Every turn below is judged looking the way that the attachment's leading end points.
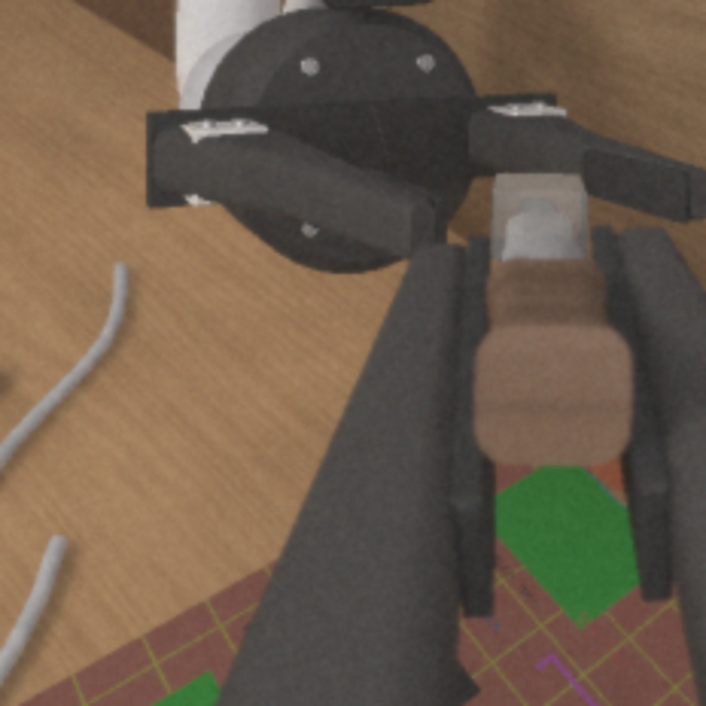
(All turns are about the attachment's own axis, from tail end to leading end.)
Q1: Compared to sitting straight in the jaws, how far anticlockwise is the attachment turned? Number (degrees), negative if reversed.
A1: -5.3
